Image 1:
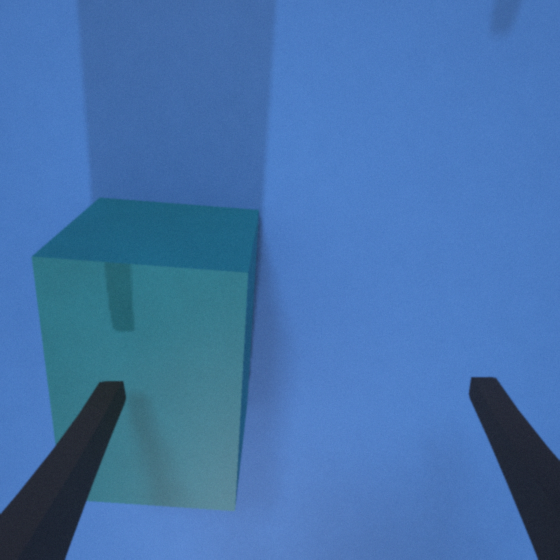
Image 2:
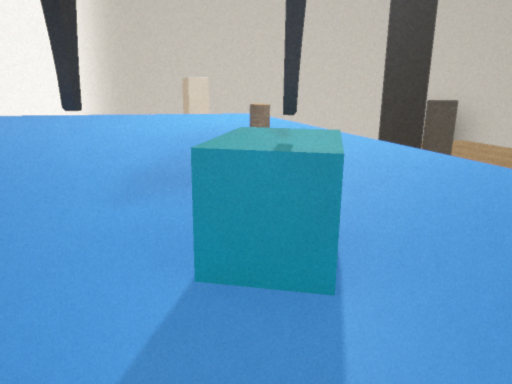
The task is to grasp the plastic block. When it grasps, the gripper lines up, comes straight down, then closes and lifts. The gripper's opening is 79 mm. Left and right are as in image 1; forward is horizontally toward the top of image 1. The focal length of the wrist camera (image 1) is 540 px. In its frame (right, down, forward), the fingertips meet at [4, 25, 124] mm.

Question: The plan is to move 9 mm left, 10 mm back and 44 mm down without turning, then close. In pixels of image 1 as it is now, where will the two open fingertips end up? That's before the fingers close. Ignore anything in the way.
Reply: [139, 329] and [392, 325]

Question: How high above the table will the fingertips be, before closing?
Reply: 13 mm

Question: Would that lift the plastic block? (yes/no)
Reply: no
